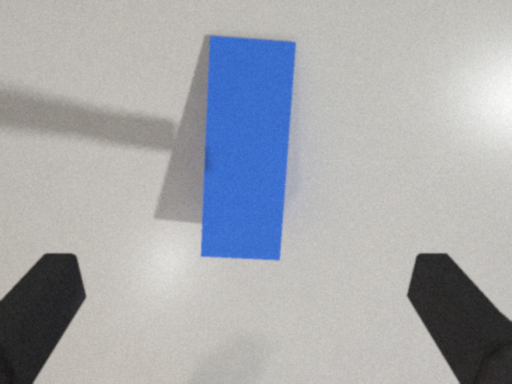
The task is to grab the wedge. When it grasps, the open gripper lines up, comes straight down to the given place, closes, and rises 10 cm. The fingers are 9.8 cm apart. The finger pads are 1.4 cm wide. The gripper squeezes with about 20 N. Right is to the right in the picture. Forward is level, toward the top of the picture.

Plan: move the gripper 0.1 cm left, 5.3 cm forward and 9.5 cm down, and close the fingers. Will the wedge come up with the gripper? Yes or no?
No

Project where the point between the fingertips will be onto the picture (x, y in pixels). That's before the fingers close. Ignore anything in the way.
[245, 64]

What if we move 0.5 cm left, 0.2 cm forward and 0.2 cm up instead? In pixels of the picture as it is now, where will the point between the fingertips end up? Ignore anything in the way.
[231, 275]

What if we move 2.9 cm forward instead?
[247, 185]
